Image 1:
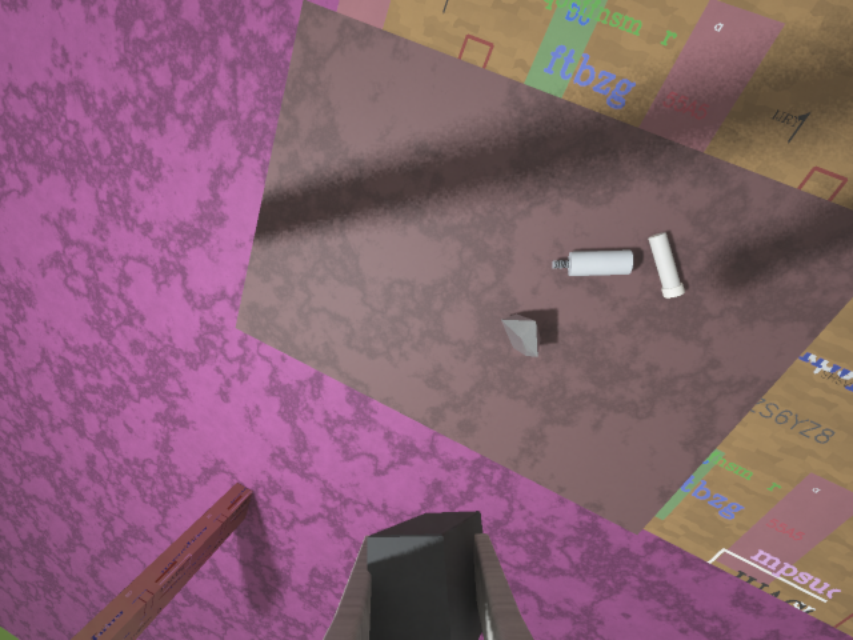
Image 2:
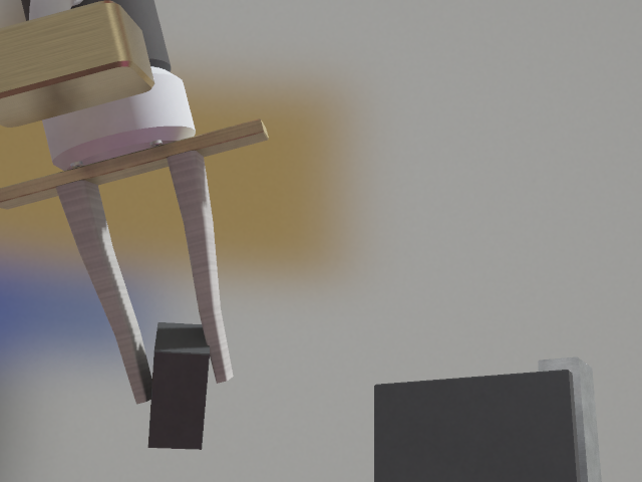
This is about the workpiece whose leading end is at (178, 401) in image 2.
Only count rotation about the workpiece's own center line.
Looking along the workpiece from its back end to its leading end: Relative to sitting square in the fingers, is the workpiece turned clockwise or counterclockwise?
counterclockwise

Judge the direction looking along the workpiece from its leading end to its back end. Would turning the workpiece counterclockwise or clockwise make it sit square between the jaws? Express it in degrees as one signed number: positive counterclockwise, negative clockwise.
21.1

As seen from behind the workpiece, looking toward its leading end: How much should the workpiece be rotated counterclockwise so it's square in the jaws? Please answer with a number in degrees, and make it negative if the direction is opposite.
-21.1
